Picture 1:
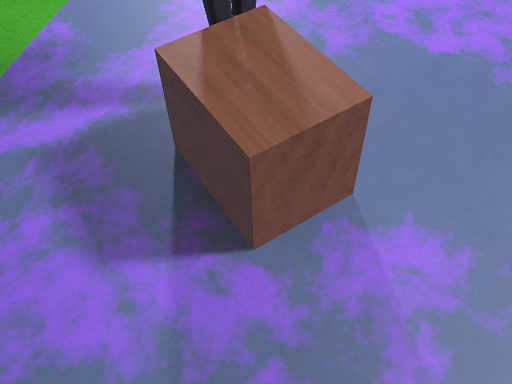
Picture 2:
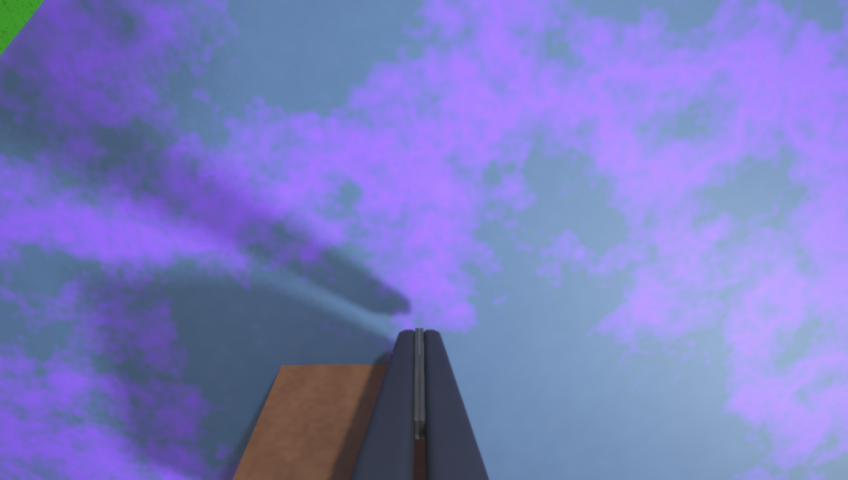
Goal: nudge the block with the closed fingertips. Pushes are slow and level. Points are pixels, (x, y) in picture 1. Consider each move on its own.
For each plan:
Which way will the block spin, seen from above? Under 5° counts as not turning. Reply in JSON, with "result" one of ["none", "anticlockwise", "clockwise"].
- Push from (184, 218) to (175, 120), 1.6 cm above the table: {"result": "clockwise"}
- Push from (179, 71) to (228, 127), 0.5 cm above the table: {"result": "none"}
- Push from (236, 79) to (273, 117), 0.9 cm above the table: {"result": "clockwise"}
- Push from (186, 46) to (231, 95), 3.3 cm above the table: {"result": "none"}
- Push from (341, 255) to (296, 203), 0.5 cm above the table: {"result": "none"}
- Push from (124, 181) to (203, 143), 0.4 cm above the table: {"result": "clockwise"}
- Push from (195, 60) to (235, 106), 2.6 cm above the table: {"result": "none"}
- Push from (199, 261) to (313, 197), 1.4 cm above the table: {"result": "anticlockwise"}
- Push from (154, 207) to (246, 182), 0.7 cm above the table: {"result": "anticlockwise"}
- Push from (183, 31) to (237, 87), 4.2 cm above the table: {"result": "none"}
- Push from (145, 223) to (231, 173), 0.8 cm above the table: {"result": "none"}
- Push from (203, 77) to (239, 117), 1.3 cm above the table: {"result": "none"}
